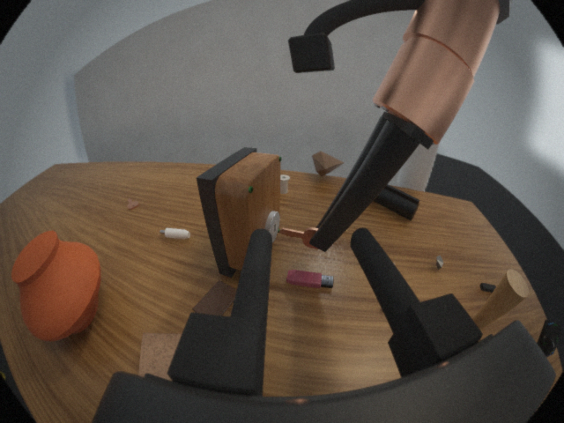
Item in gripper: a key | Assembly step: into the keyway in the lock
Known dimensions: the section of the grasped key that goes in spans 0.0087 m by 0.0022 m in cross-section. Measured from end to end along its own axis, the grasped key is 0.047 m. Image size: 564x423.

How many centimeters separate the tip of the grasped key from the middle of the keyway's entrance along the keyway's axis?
0.5 cm
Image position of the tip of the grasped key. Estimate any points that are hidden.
(279, 231)
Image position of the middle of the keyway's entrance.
(274, 227)
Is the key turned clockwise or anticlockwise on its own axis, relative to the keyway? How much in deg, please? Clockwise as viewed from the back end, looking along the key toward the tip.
Unclear from this view: probably between 16 degrees clockwise and 36 degrees anticlockwise. I'd look again from closer, or from another side.
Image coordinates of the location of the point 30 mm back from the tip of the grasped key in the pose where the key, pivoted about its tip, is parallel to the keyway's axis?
(309, 237)
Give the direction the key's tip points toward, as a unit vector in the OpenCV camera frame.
[-0.95, -0.18, 0.24]
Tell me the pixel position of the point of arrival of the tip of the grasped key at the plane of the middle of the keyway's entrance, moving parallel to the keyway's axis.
(274, 230)
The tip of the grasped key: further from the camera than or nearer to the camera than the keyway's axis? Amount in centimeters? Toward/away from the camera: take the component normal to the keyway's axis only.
Can't tell exactly from this view: somewhere between 0.5 cm nearer and 1.1 cm further. I'd look again from closer, or from another side.
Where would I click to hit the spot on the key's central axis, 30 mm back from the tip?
(309, 237)
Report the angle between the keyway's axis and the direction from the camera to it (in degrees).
76 degrees
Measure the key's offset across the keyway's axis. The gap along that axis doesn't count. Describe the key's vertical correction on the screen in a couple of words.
Move it up
